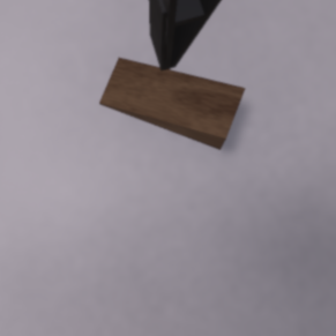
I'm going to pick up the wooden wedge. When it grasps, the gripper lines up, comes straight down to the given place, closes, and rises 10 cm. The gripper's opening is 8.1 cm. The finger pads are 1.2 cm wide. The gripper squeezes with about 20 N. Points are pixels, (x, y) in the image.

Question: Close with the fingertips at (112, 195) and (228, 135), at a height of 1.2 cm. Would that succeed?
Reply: No
